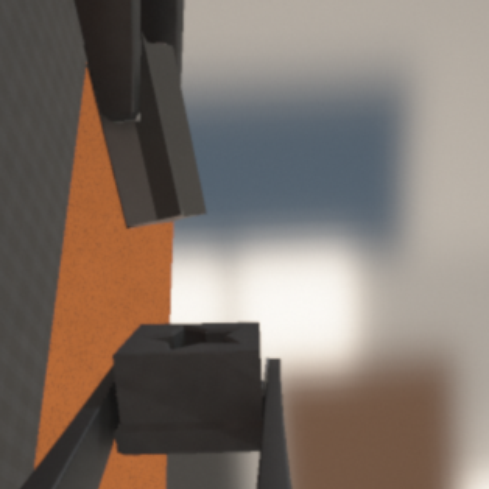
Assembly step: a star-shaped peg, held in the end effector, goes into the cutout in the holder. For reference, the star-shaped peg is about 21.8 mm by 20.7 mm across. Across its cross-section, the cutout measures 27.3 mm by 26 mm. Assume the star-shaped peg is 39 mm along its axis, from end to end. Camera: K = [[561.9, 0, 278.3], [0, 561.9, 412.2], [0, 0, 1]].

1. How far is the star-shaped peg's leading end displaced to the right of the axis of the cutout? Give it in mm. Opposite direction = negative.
-5.8

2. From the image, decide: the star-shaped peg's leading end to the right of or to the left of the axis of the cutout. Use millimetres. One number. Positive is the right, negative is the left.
-5.8

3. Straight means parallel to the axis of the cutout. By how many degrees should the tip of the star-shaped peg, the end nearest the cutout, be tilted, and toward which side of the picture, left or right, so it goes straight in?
8.4° to the left

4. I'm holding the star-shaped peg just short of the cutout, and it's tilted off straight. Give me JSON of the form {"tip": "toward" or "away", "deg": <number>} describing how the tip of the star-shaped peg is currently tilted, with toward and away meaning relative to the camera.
{"tip": "toward", "deg": 5.2}

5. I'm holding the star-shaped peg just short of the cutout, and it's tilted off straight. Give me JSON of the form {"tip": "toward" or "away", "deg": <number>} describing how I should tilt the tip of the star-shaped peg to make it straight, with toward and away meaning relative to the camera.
{"tip": "away", "deg": 5.2}

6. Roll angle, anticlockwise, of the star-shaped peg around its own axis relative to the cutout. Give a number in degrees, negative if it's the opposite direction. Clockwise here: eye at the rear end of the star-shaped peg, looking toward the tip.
-21.9

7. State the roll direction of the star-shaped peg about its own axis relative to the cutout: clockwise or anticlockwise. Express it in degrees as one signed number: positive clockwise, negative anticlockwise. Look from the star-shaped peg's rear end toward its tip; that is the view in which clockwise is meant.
21.9
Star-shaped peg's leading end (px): (163, 221)
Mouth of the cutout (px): (194, 335)
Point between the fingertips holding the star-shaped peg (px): (144, 125)
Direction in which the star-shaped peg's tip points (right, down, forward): [0.17, 0.94, 0.30]
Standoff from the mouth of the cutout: 30.0 mm
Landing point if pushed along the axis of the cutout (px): (172, 336)
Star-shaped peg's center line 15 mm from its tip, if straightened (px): (157, 156)
